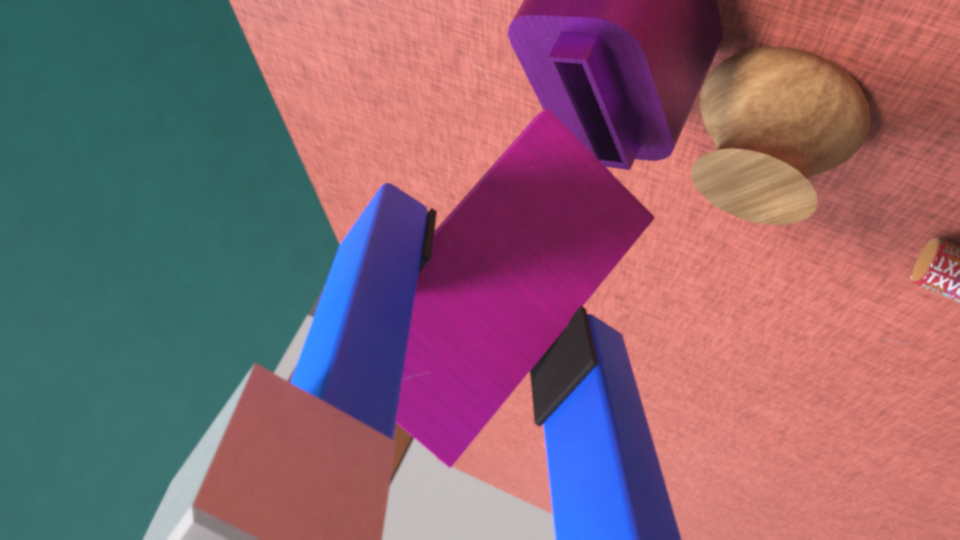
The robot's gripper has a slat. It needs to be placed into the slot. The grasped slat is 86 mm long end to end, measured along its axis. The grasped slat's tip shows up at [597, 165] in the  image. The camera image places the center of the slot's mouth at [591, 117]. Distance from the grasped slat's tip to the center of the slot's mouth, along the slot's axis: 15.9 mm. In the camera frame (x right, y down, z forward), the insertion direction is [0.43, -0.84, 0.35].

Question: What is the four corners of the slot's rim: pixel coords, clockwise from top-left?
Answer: [556, 63], [580, 65], [622, 164], [600, 161]
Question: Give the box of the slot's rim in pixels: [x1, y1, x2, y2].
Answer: [556, 63, 622, 164]
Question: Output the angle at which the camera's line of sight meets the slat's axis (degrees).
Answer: 68
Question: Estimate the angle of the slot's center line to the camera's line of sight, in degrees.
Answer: 57
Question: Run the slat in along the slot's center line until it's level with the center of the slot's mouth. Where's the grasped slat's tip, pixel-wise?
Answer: [619, 119]
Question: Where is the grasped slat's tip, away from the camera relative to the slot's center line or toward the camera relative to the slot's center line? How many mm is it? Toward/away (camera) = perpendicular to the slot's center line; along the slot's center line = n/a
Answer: 5.0 mm toward
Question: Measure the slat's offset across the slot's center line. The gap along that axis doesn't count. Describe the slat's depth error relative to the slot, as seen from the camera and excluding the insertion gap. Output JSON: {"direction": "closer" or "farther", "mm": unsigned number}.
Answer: {"direction": "closer", "mm": 5.0}
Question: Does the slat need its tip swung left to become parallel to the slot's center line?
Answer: yes
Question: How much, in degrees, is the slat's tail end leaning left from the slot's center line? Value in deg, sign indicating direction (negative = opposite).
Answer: 14
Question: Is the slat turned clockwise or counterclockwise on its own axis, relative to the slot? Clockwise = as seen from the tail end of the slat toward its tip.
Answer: counterclockwise
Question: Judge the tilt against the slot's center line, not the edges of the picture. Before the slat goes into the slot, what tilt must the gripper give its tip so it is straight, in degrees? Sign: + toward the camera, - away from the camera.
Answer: -8°
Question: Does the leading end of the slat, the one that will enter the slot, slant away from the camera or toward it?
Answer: toward
